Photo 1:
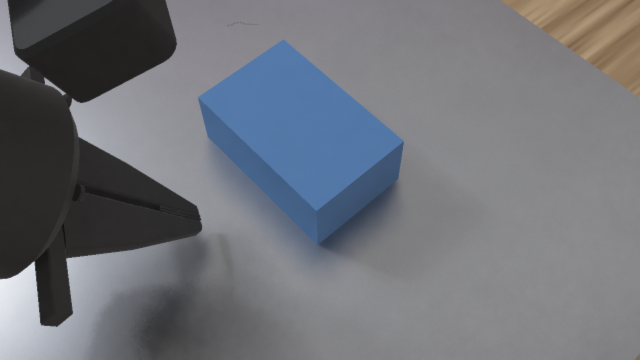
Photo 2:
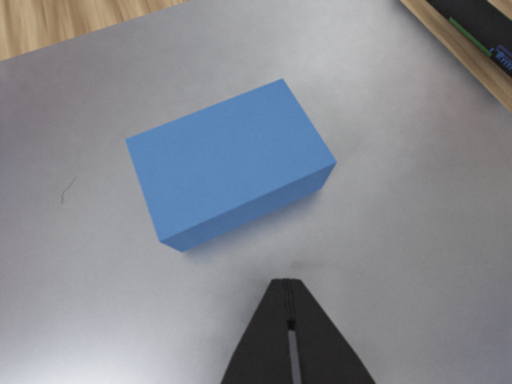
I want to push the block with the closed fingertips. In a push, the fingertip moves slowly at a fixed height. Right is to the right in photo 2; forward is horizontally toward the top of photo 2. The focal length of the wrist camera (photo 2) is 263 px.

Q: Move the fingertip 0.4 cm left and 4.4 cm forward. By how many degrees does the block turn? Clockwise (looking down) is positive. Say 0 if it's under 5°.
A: -18

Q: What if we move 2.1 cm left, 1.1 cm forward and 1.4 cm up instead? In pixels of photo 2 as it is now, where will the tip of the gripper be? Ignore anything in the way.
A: (226, 247)

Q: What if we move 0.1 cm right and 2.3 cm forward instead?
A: (286, 222)
